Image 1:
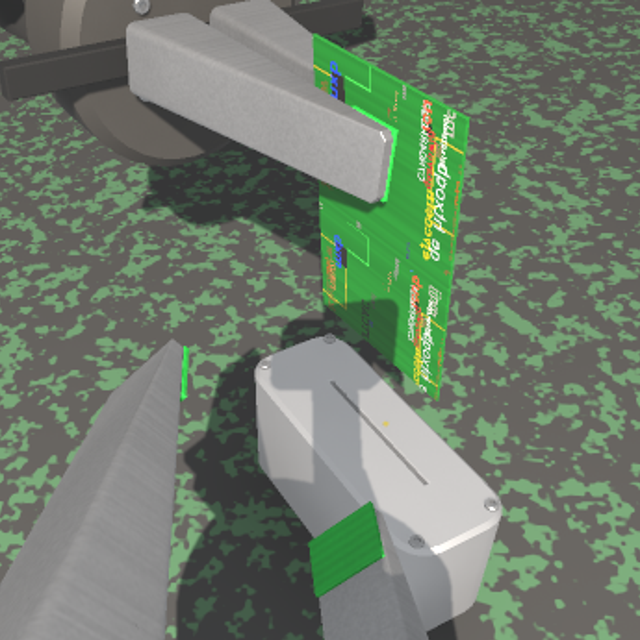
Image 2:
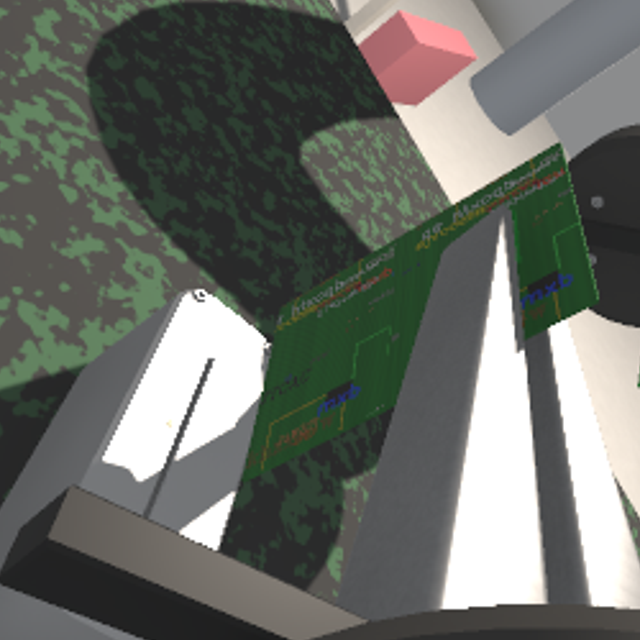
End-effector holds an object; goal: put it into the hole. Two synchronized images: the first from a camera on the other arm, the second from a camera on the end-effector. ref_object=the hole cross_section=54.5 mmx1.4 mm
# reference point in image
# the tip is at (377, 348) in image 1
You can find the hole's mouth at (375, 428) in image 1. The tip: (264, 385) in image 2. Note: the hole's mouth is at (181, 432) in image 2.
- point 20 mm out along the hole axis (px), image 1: (380, 384)
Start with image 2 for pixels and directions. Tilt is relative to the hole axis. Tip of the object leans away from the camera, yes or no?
No
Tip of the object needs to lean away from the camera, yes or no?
Yes
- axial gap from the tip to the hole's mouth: 32.3 mm
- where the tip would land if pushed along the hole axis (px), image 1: (369, 423)
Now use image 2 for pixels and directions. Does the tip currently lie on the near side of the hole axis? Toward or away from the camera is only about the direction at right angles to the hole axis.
yes
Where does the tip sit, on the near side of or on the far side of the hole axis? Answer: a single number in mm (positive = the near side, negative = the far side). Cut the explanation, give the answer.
2.5
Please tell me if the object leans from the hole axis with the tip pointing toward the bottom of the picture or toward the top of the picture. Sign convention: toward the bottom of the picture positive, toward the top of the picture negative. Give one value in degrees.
-3.7
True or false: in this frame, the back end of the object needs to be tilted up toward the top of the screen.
True
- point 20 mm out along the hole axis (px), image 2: (232, 398)
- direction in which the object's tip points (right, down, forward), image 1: [0.12, 0.63, 0.76]
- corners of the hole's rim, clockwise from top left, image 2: (209, 358), (212, 361), (147, 522), (142, 519)
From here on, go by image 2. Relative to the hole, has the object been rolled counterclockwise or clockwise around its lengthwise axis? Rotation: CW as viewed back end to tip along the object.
counterclockwise
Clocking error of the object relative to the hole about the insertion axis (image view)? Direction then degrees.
CCW 3.8 deg
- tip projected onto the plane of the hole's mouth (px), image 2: (178, 442)
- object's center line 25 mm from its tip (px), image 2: (345, 340)
